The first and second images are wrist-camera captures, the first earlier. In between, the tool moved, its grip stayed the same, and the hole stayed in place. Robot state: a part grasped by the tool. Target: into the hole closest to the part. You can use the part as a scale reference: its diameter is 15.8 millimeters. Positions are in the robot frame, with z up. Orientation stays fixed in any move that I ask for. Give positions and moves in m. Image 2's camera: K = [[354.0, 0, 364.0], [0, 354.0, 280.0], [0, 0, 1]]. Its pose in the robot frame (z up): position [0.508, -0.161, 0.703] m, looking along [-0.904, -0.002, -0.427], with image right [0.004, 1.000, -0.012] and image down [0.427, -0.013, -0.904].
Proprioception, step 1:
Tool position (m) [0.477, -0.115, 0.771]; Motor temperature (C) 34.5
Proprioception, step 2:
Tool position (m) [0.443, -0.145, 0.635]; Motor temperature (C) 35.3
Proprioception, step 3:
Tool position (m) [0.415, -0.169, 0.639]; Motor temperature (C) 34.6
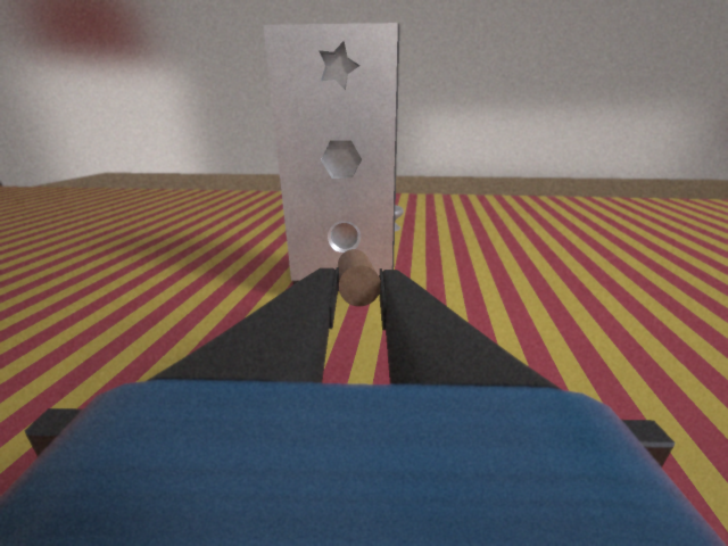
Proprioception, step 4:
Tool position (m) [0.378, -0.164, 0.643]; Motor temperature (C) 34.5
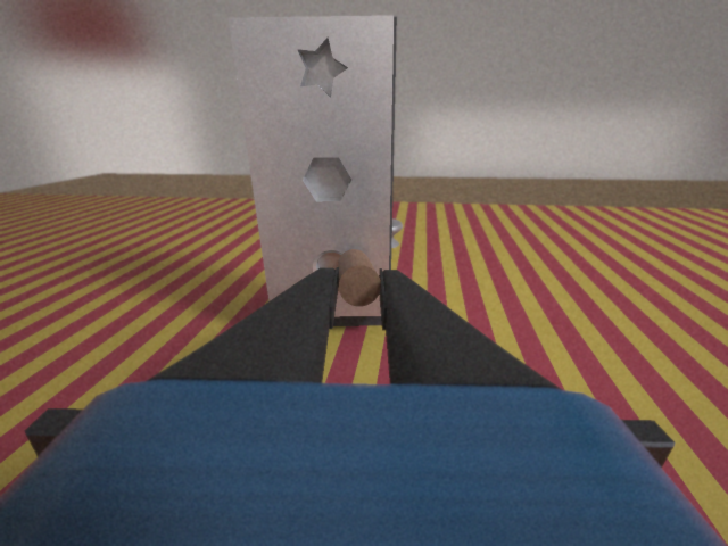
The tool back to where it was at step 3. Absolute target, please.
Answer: [0.415, -0.169, 0.639]
